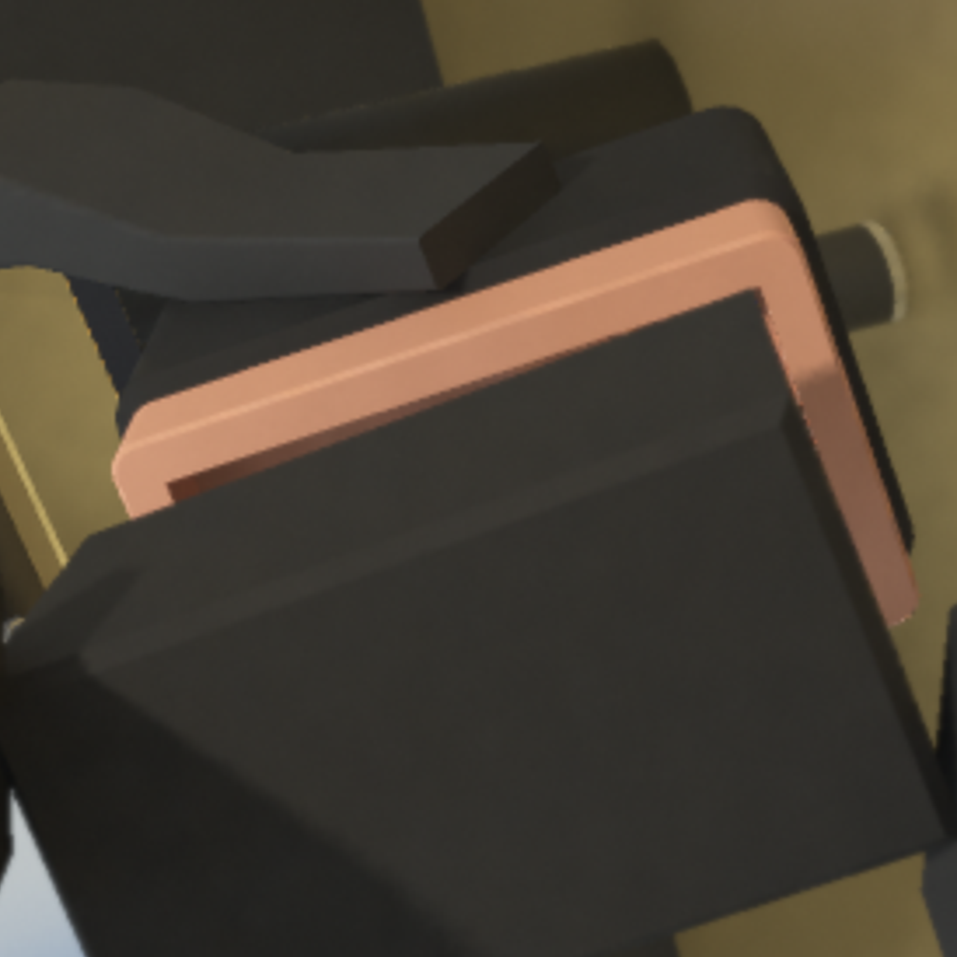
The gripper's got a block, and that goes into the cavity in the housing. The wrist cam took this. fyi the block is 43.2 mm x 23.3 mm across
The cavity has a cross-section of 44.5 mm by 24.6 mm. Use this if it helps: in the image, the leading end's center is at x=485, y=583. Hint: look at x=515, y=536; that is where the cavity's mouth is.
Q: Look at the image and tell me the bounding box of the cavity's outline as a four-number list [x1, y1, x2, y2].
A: [164, 285, 866, 768]
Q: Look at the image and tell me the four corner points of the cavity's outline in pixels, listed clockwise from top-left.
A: x=164, y=483, x=760, y=285, x=866, y=590, x=290, y=768
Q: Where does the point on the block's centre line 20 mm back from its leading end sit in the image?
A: x=460, y=741
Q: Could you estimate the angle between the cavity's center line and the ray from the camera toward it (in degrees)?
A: 28.4 deg
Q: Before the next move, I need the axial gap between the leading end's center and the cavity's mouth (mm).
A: 18.4 mm
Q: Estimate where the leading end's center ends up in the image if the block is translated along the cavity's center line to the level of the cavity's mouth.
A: x=487, y=449
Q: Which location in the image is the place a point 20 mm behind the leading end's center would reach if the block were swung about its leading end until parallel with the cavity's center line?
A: x=482, y=789
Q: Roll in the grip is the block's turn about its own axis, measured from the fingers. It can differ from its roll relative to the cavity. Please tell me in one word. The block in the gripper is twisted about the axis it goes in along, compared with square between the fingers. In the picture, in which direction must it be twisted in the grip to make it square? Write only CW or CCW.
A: CW
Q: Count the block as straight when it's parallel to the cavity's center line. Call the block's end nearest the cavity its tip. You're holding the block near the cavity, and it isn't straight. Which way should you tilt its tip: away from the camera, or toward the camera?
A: toward
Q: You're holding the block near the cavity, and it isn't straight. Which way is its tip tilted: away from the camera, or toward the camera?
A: away
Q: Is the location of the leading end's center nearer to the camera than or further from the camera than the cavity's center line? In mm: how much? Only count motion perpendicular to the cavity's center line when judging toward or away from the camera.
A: Nearer, 6.8 mm
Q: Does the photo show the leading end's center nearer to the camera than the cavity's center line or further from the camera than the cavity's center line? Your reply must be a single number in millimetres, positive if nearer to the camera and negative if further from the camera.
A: 6.8
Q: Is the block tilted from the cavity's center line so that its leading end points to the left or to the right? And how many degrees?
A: Right, 3.1 deg
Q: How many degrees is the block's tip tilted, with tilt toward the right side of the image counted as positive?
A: 3.1°
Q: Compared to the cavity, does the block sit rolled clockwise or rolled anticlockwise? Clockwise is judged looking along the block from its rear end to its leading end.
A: Anticlockwise
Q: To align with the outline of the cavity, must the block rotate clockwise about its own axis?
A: Yes
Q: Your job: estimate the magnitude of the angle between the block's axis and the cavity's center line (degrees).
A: 8.1 deg
